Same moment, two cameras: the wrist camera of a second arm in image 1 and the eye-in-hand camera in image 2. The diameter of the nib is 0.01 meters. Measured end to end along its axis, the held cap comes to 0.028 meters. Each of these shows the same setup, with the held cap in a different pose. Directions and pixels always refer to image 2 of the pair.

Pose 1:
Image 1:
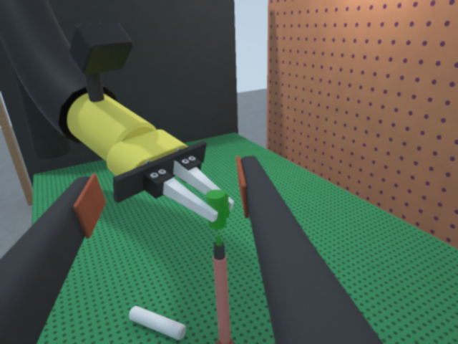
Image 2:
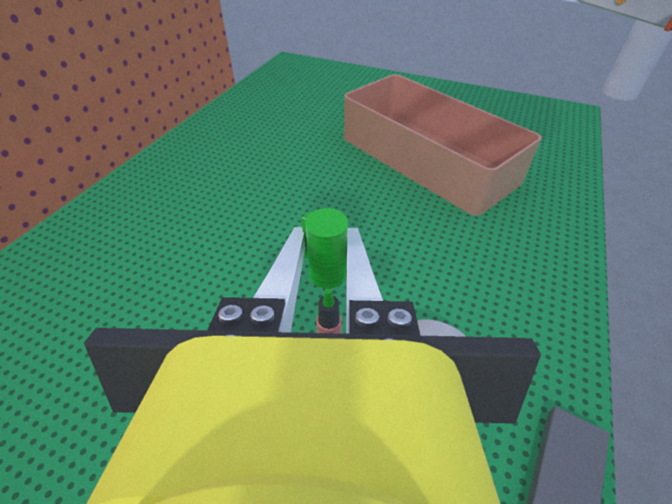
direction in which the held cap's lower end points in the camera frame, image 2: [0.00, 0.69, 0.73]

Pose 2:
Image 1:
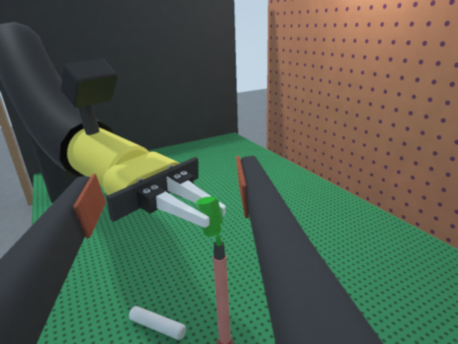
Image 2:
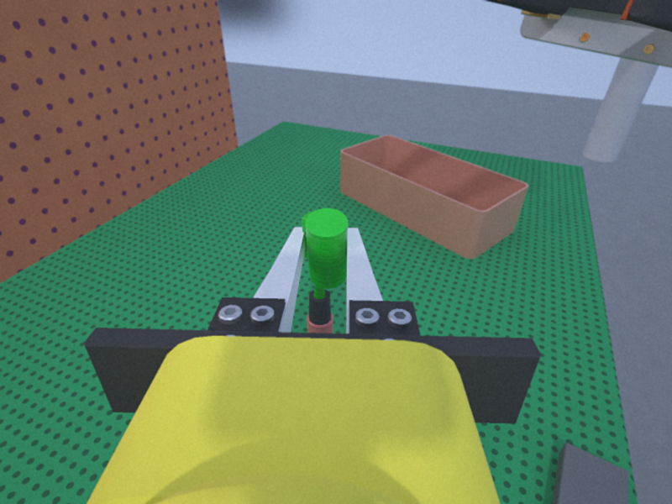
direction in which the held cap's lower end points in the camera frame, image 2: [0.00, 0.69, 0.73]
